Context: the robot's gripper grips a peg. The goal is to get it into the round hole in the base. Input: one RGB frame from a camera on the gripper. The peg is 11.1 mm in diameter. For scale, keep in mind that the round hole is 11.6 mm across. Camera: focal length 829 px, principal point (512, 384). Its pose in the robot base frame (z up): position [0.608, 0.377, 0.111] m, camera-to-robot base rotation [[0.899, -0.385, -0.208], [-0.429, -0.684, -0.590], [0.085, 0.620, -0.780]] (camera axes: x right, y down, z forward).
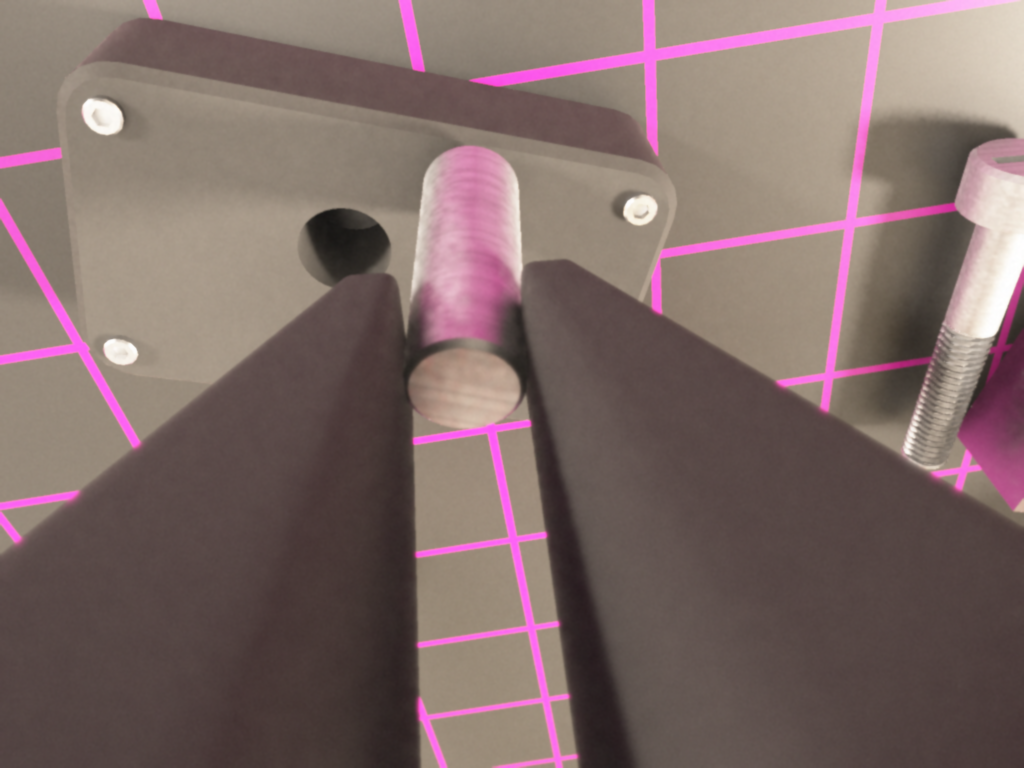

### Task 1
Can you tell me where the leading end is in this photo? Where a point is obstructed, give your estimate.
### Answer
(470, 186)

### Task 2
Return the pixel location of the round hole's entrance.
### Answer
(344, 250)

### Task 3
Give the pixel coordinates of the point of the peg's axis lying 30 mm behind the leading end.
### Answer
(465, 357)

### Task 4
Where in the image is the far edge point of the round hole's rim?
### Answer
(345, 289)

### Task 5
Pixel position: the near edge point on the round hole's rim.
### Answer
(344, 208)

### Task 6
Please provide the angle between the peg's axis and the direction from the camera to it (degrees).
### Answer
30.3°

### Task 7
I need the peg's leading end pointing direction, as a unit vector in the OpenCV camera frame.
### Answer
[-0.02, -0.69, 0.72]

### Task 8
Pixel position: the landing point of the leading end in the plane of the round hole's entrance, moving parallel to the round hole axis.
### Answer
(469, 177)

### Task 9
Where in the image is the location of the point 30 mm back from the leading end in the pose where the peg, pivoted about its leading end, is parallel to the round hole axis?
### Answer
(486, 333)

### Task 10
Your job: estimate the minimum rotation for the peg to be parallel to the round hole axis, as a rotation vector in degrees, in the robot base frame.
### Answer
[-3, 6, 0]

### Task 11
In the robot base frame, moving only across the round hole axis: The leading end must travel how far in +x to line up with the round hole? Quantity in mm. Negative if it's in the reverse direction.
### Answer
-18

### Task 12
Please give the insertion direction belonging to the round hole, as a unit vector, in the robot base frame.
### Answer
[0.00, 0.00, -1.00]

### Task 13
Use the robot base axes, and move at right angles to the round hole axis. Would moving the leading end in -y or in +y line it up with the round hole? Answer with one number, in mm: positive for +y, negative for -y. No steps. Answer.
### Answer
-1

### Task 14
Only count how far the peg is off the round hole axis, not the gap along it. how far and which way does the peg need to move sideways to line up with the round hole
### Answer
15 mm left

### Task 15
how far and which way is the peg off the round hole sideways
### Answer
15 mm right

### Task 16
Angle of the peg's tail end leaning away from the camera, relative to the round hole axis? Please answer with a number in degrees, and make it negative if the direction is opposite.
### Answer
5.6

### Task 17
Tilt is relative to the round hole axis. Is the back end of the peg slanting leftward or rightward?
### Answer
It slants leftward.

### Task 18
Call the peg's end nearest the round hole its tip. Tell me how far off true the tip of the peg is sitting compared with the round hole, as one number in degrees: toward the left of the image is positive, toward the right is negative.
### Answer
-3.2°

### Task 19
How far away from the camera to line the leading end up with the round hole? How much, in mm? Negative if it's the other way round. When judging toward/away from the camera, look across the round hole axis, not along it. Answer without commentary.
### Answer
11
